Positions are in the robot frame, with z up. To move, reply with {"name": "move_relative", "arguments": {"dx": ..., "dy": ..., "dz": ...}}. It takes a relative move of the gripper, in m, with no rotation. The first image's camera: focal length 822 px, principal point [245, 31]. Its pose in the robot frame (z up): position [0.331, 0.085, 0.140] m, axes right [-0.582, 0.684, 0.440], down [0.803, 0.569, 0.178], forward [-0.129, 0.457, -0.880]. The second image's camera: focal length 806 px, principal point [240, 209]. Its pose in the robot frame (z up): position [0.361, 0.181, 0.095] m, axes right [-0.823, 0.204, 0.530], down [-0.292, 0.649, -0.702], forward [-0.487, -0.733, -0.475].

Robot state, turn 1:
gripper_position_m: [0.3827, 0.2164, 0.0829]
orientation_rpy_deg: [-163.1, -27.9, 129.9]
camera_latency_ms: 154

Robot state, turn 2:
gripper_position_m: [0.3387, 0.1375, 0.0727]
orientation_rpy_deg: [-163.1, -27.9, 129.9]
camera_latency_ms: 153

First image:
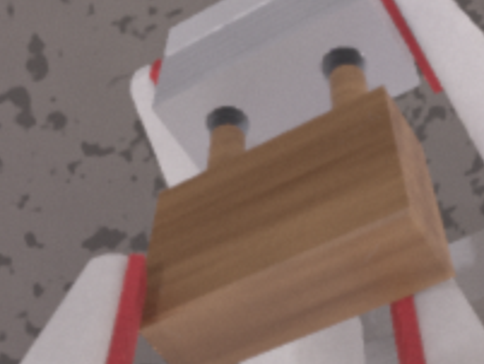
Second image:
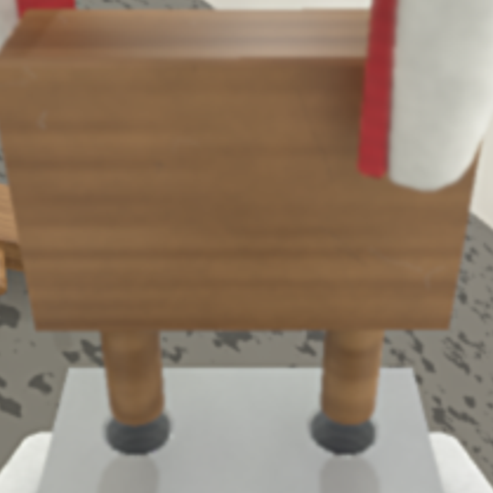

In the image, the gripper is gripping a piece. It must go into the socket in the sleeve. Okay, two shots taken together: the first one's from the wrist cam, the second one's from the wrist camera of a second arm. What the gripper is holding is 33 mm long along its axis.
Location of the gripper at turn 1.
[0.3827, 0.2164, 0.0829]

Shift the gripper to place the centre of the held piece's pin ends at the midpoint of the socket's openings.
{"name": "move_relative", "arguments": {"dx": -0.0012, "dy": 0.0001, "dz": -0.0022}}
